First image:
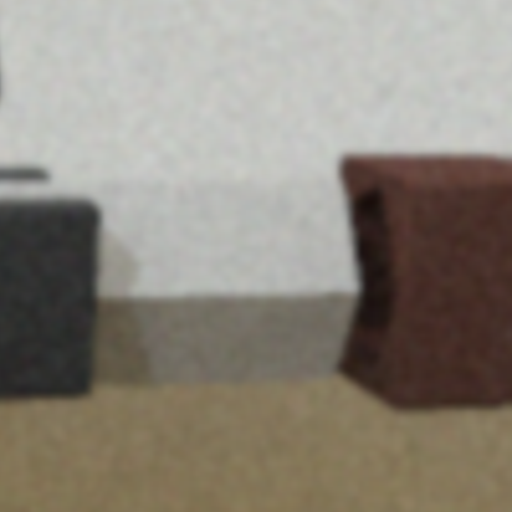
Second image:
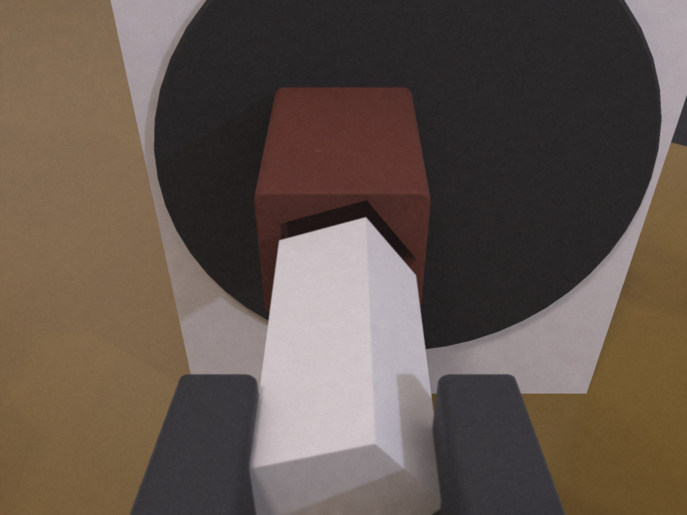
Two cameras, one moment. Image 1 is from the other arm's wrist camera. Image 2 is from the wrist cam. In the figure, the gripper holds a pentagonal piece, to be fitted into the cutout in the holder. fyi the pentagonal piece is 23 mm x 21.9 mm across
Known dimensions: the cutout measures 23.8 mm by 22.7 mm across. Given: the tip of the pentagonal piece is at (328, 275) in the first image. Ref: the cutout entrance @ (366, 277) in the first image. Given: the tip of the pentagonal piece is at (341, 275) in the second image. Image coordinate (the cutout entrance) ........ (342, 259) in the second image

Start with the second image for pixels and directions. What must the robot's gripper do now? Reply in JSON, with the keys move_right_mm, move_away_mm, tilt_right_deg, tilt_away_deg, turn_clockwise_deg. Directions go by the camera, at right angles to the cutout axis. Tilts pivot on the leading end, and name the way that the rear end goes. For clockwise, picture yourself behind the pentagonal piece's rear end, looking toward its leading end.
{"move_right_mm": 0.1, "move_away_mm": 0.3, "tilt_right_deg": 0, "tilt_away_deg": 0, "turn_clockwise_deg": 0}
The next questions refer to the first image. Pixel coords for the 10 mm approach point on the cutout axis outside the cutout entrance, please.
(284, 279)
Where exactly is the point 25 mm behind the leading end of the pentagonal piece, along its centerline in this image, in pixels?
(116, 279)
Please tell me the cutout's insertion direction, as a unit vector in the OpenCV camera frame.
[0.92, 0.05, 0.40]
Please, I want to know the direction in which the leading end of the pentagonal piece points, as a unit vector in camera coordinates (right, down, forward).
[0.92, 0.05, 0.40]
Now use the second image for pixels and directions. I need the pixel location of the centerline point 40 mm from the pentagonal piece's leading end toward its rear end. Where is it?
(340, 494)
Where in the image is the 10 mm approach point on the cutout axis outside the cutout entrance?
(342, 298)
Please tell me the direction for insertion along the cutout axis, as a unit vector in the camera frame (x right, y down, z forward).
[0.00, -0.62, 0.78]
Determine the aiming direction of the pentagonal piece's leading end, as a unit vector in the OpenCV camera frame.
[0.00, -0.62, 0.78]
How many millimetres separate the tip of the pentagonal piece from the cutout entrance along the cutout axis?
4.6 mm
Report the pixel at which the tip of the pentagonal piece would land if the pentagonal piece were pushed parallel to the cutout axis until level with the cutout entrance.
(342, 257)
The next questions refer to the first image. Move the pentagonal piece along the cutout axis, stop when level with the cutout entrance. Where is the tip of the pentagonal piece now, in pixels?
(366, 275)
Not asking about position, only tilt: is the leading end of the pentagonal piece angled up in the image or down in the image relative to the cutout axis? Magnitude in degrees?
0°
